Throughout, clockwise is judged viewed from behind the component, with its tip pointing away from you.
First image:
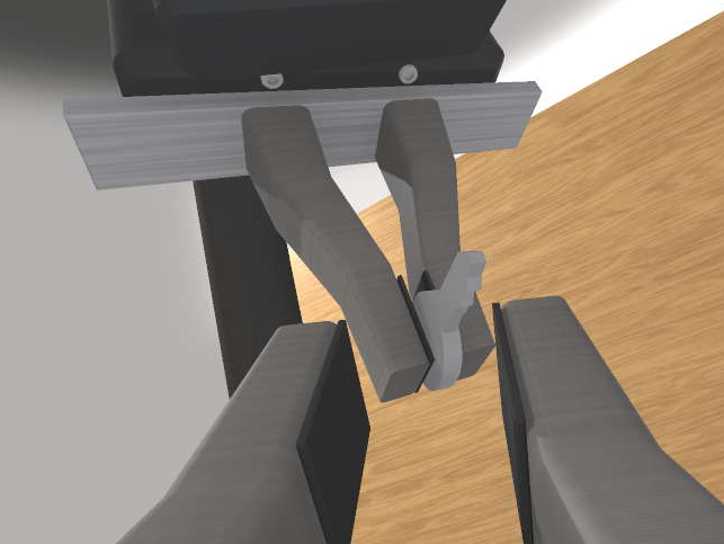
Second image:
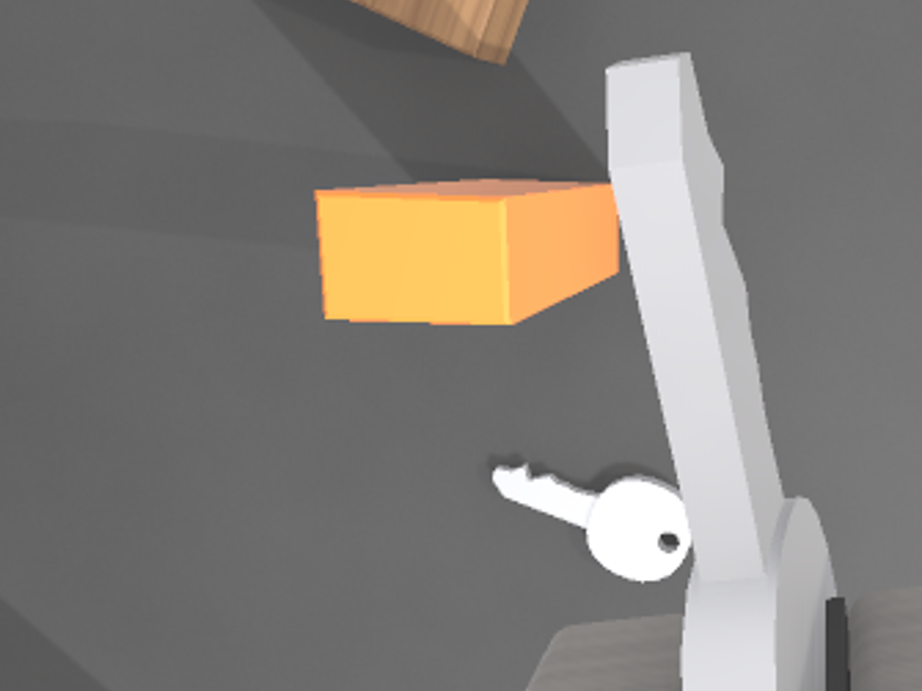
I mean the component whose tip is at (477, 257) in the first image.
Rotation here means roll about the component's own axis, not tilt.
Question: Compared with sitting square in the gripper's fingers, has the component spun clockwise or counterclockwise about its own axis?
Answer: Counterclockwise
